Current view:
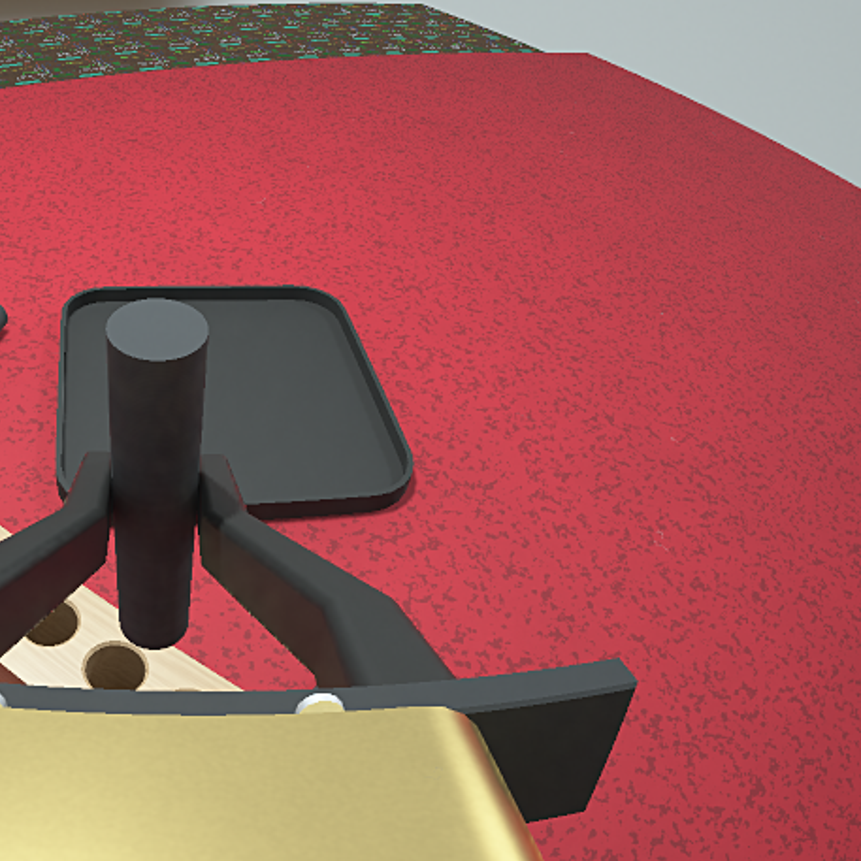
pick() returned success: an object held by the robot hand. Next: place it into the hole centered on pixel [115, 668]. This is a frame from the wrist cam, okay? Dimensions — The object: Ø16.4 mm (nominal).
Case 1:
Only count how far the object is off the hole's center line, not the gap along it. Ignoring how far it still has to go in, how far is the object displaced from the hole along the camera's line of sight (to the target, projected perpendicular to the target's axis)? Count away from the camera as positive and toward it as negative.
-6 mm
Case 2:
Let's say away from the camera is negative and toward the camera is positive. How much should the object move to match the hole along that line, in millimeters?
-6 mm
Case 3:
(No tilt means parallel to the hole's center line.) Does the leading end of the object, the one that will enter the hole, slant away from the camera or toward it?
away
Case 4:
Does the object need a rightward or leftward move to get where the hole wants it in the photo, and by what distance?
Leftward, 10 mm
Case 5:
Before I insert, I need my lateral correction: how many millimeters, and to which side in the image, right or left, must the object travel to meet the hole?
10 mm, left
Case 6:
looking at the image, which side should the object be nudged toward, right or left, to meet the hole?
left
